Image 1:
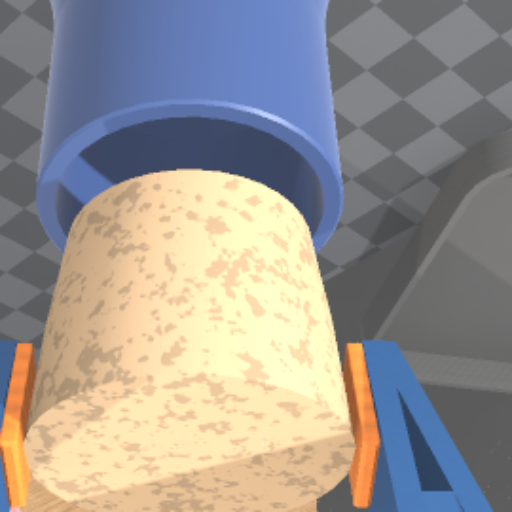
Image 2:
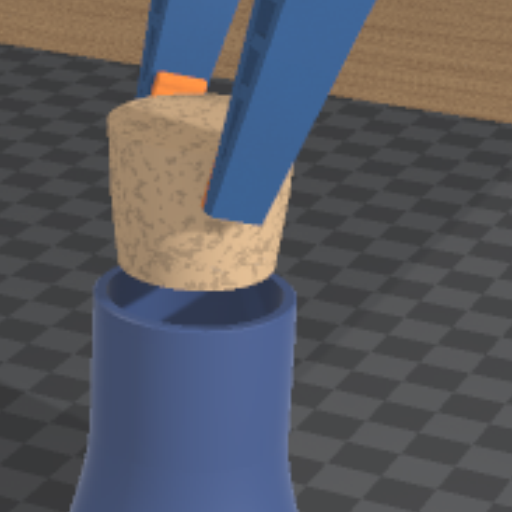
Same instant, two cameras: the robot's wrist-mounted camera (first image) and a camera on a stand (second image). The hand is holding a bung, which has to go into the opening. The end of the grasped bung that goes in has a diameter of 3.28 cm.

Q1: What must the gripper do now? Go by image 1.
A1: It's lined up and straight, so push it straight in.
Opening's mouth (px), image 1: (189, 210)
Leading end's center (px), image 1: (189, 249)
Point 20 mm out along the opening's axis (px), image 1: (189, 347)
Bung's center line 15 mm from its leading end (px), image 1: (189, 356)
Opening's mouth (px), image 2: (194, 291)
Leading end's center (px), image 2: (196, 261)
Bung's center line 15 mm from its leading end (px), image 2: (199, 186)
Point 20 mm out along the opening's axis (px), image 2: (199, 192)
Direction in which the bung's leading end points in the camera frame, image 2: [0.01, 0.93, 0.37]
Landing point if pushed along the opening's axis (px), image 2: (194, 291)
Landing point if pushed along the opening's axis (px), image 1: (189, 210)
